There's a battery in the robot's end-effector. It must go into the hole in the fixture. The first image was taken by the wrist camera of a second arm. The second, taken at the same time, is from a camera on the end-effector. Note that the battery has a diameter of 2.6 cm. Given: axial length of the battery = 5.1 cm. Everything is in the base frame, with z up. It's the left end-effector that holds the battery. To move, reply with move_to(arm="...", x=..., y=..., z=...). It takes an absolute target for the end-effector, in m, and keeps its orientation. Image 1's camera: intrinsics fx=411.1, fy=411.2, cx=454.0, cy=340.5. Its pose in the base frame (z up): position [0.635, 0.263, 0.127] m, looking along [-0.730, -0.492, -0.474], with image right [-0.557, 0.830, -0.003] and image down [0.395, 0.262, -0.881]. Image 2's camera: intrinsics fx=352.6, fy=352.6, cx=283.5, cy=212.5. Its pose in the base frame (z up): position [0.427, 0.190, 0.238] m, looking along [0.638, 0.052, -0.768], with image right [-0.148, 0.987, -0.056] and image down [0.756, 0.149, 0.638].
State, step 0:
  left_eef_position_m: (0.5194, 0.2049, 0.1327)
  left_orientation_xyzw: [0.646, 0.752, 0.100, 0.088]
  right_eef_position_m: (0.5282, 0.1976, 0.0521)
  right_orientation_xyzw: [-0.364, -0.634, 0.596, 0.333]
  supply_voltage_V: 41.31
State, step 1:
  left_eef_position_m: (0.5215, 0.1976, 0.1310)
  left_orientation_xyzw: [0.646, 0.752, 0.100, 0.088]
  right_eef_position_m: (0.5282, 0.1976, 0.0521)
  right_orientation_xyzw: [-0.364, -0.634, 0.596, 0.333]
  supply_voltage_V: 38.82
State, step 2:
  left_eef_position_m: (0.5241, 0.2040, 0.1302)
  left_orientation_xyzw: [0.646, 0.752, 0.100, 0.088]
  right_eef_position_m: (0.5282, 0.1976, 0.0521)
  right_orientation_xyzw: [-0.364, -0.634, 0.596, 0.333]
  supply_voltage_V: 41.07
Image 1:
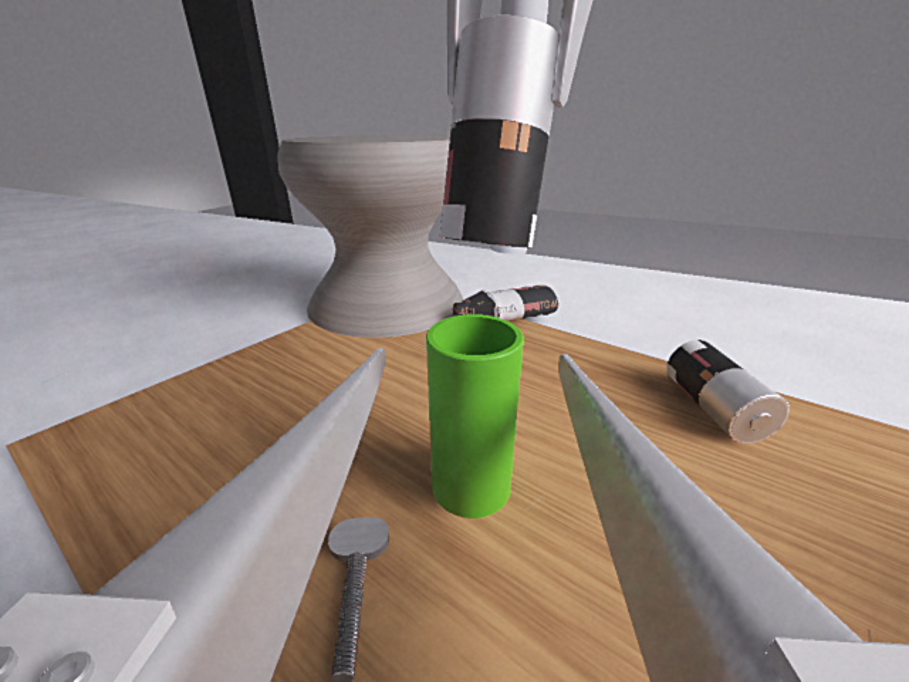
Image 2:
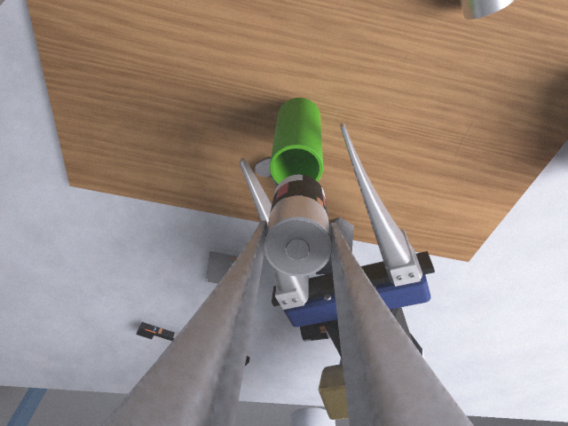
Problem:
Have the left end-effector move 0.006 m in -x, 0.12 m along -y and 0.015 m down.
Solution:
move_to(arm="left", x=0.5181, y=0.0840, z=0.1152)

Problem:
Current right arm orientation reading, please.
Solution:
[-0.364, -0.634, 0.596, 0.333]

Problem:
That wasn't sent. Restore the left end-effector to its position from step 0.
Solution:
move_to(arm="left", x=0.5194, y=0.2049, z=0.1327)

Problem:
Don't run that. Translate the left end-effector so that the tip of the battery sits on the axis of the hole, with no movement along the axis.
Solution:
move_to(arm="left", x=0.5252, y=0.2018, z=0.1302)
